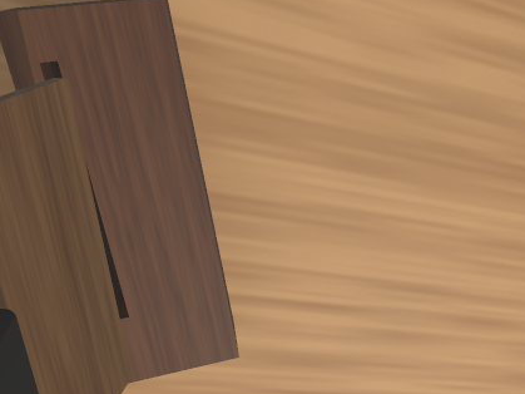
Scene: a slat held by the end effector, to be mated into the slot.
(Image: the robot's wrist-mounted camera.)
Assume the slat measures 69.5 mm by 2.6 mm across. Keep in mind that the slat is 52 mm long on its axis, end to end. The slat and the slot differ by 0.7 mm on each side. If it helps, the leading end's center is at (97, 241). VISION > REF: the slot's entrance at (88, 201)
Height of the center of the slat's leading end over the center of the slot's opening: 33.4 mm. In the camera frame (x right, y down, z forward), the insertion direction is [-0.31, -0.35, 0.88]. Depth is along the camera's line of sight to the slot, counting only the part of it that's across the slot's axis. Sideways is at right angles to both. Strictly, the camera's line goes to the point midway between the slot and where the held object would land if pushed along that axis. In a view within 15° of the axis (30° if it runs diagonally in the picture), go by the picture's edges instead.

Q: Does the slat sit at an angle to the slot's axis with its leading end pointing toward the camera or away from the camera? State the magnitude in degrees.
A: toward, 9°
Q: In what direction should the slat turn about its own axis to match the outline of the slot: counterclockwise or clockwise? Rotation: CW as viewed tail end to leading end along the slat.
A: counterclockwise
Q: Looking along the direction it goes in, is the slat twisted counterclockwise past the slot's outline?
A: No.
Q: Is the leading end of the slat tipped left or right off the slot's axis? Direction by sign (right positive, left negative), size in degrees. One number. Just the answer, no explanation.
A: 16
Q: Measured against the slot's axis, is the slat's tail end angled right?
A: no
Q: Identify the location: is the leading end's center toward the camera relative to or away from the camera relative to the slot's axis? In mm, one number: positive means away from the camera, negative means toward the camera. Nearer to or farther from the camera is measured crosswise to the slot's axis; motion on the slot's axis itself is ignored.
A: -4
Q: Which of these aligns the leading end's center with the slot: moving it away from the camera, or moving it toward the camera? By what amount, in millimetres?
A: away, 4 mm
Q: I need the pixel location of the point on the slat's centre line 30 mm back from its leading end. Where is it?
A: (20, 313)
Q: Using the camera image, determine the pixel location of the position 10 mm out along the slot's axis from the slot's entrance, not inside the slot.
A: (83, 214)
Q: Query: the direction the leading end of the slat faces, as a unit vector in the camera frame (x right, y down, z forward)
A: [0.00, -0.39, 0.92]
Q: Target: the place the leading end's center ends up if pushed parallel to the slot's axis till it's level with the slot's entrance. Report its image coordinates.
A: (112, 193)
